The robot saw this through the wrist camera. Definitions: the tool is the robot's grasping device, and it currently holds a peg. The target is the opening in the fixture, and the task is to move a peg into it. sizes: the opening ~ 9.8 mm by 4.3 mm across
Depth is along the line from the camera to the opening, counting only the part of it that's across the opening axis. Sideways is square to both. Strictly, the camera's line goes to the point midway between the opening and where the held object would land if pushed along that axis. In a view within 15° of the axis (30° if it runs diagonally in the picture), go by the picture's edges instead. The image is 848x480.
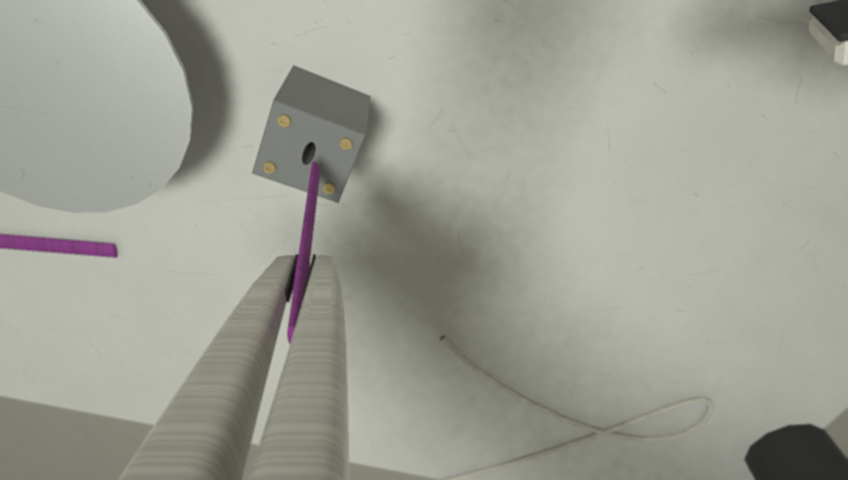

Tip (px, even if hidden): (315, 170)
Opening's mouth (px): (308, 153)
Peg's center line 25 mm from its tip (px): (310, 211)
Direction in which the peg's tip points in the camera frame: [-0.09, -0.61, 0.78]
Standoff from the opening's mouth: 5.9 mm
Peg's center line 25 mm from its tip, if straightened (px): (305, 205)
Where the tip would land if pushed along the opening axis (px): (317, 163)

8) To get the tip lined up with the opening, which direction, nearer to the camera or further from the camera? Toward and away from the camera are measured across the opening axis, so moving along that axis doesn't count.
Nearer

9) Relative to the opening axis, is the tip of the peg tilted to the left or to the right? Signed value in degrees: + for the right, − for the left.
-4

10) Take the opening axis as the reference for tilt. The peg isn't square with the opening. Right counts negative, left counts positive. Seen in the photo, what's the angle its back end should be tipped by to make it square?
4°

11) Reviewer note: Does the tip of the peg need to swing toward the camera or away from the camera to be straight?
The tip needs to swing 4° away from the camera.

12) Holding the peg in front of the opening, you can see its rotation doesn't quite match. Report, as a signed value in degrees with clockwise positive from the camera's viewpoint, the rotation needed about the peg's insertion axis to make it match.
+23 degrees

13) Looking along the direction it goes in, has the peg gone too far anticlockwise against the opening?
Yes
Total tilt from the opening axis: 6 deg
